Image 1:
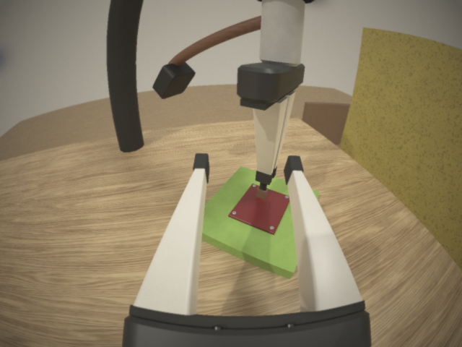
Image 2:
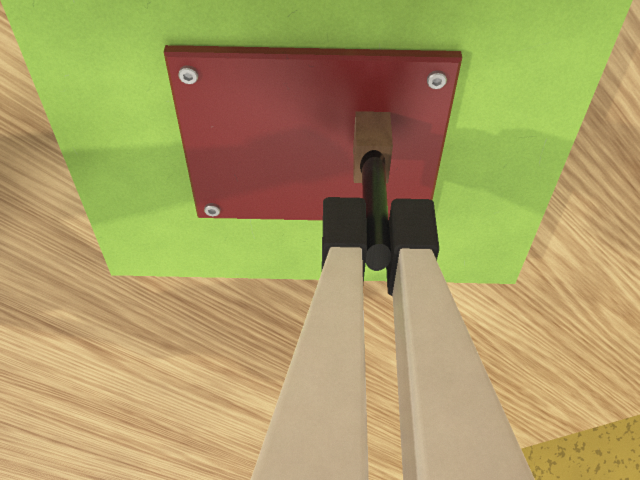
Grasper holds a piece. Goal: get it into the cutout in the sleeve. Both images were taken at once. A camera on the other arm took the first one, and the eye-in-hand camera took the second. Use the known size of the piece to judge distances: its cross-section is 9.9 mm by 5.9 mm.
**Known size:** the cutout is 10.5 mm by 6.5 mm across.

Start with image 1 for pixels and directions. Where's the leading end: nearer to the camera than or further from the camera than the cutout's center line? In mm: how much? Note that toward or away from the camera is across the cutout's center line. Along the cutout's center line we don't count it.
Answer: Further, 0.1 mm

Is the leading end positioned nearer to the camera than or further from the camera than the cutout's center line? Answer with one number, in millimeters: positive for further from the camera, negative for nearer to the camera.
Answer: 0.1

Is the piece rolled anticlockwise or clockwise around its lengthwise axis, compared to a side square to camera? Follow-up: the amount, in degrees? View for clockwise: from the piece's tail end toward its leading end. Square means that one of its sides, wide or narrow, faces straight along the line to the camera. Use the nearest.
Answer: Hard to tell from this view: somewhere between 57° clockwise and 8° clockwise. A closer look or another angle would help.

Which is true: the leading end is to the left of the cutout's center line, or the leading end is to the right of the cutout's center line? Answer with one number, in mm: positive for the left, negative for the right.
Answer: 0.0
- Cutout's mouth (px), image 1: (262, 188)
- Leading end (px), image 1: (262, 187)
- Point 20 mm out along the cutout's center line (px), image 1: (264, 176)
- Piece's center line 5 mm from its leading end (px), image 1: (263, 184)
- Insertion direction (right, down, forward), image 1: [-0.02, 0.83, 0.56]
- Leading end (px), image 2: (373, 171)
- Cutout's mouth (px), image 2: (372, 165)
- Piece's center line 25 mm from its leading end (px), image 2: (377, 248)
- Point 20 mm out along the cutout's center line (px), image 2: (375, 224)
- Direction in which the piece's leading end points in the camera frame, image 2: [0.02, -0.77, 0.64]
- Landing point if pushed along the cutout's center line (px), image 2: (373, 165)
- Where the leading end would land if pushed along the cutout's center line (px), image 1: (262, 188)

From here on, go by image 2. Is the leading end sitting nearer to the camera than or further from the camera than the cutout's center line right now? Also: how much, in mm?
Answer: 0.0 mm
